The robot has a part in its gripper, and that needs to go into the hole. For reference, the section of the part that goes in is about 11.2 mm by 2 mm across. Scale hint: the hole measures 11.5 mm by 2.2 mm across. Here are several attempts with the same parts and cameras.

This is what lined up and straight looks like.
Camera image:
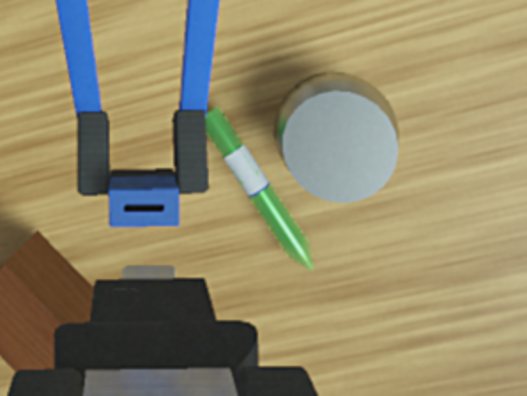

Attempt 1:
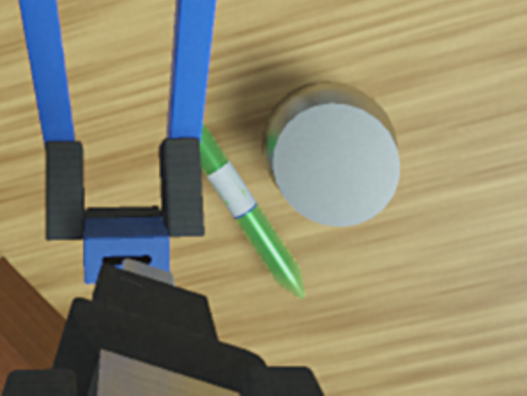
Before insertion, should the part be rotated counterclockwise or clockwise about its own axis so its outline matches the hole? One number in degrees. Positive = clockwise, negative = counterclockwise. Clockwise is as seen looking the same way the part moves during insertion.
-18
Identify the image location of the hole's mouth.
x=126, y=260

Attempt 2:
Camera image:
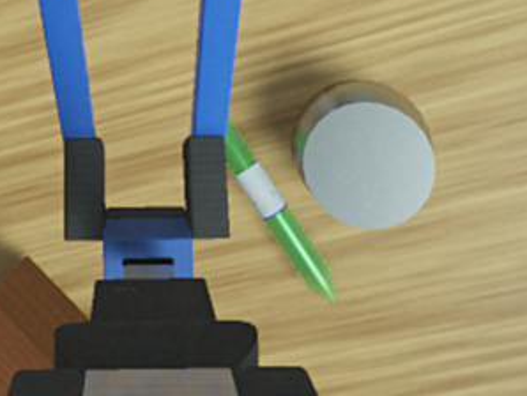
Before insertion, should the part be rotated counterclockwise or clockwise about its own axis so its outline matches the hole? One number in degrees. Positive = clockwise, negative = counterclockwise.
0
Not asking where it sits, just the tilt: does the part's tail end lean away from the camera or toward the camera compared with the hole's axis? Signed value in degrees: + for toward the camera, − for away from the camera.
0
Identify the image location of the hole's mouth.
x=148, y=262
